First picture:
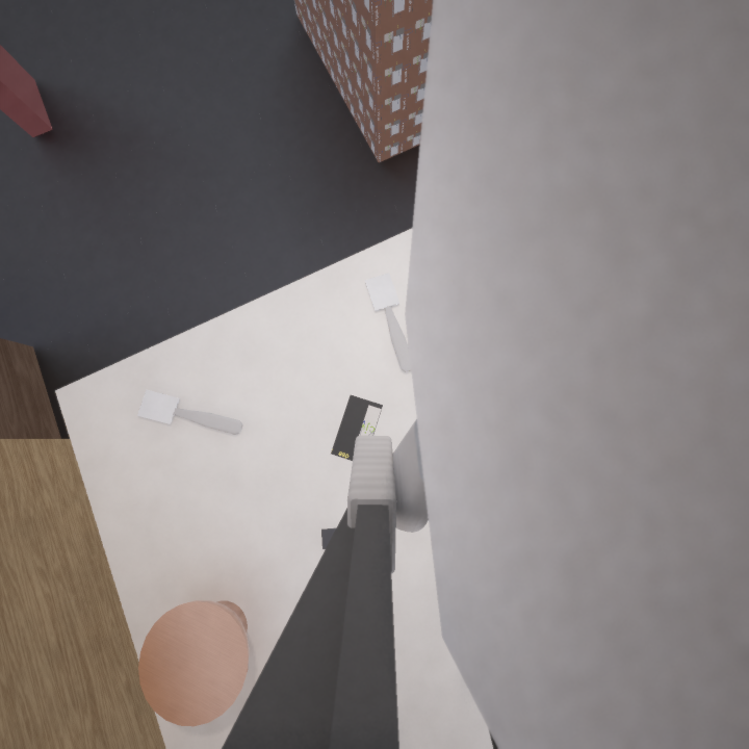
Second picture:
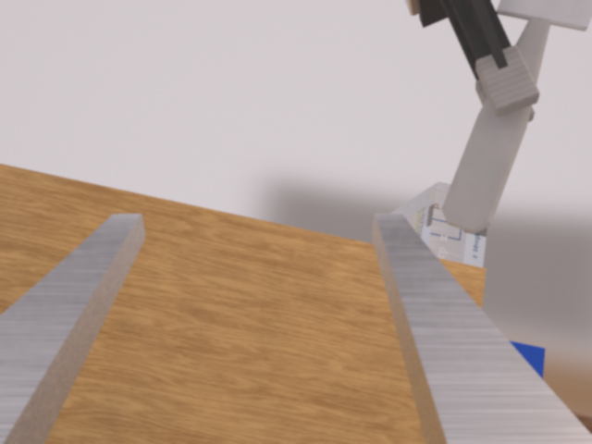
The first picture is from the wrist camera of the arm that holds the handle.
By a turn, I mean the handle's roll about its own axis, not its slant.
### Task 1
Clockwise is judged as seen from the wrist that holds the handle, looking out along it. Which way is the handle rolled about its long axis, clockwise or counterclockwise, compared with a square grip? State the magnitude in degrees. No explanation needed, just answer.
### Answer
Counterclockwise, 4°
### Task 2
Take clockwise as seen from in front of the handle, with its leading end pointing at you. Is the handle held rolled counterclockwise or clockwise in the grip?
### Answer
Clockwise
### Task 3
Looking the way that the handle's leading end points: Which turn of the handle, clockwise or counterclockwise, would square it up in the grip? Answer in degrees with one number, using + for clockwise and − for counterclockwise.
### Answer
+4
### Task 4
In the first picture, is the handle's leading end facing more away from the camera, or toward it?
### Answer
Away
